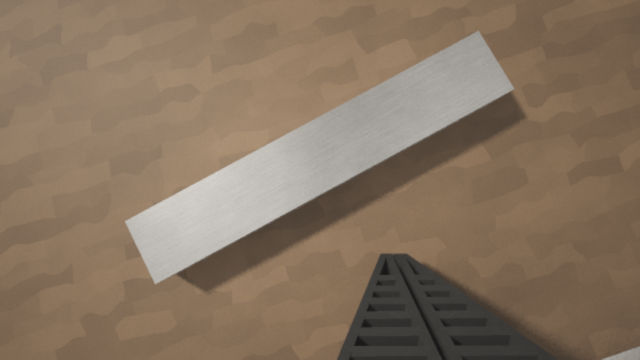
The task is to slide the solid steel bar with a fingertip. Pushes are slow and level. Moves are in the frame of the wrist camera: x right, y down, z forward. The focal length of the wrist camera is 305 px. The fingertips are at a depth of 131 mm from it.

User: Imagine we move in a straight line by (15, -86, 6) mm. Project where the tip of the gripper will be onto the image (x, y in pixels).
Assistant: (422, 74)

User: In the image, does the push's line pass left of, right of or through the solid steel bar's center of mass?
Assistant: Right of it

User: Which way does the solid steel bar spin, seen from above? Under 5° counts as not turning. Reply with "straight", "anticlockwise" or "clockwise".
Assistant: anticlockwise

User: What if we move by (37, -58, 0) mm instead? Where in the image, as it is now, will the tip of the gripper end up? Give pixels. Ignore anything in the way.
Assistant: (478, 133)

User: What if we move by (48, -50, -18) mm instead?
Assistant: (533, 148)
